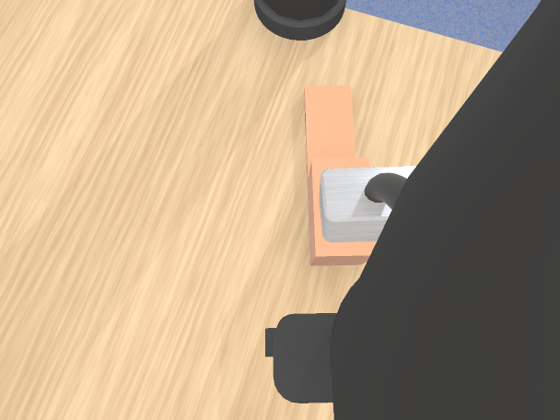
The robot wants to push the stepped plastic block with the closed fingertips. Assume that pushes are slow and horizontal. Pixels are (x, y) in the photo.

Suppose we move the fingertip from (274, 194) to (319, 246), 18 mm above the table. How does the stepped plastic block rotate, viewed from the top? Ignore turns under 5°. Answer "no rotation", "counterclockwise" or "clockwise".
counterclockwise
